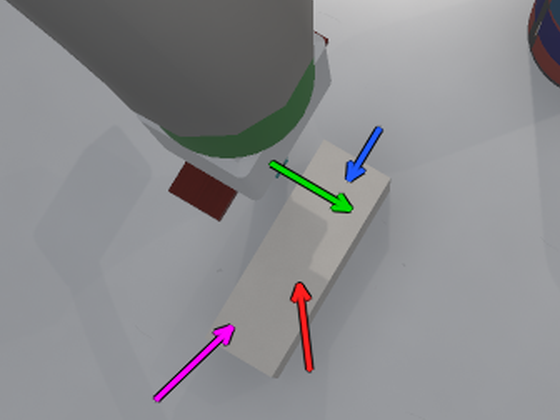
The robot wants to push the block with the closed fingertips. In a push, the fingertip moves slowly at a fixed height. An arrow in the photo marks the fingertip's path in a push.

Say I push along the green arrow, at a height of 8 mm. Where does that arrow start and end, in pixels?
From (272, 163) to (348, 208)

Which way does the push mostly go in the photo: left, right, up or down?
right

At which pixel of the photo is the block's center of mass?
(300, 261)

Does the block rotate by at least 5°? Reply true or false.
true
